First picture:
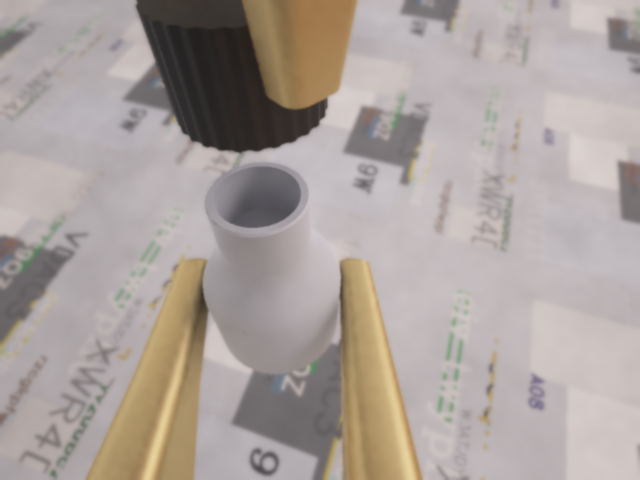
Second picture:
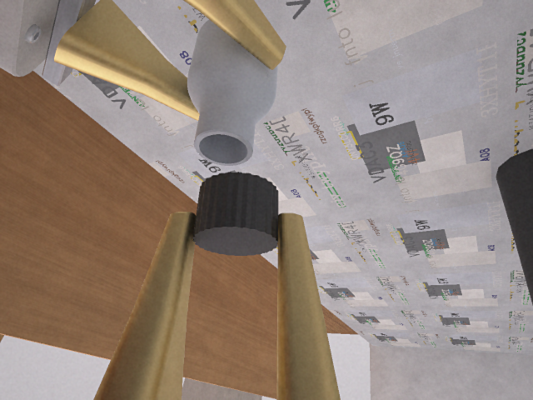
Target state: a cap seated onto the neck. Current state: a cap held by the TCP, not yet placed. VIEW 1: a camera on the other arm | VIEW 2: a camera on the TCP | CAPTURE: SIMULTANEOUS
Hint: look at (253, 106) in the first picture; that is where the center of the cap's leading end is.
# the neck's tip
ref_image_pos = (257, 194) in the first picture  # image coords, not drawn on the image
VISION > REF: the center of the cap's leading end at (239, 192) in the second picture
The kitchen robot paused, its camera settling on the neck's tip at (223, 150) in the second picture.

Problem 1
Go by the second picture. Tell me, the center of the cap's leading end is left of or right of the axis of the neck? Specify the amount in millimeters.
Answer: 6.1 mm right

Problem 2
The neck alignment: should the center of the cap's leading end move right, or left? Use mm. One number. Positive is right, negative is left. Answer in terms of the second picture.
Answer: -6.1

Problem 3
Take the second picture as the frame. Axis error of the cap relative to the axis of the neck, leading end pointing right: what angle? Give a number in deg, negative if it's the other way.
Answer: -2

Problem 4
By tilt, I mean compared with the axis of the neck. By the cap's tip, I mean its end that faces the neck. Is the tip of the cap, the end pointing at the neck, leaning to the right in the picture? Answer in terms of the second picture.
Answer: No

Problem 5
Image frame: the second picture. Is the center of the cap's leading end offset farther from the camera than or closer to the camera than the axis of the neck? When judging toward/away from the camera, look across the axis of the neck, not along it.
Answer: Farther

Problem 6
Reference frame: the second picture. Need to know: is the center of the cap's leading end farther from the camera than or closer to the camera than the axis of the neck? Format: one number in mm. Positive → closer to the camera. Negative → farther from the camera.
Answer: -3.6

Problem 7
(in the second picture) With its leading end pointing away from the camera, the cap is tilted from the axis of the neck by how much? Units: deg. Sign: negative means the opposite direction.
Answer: 0
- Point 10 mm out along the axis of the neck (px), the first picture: (248, 143)
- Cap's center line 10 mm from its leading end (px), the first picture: (240, 35)
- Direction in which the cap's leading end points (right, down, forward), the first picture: [0.02, 0.64, 0.77]
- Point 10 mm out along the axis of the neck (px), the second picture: (219, 179)
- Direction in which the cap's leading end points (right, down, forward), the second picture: [0.02, -0.89, 0.46]
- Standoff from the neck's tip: 11.4 mm
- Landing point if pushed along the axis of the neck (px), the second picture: (243, 159)
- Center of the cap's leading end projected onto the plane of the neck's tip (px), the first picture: (262, 166)
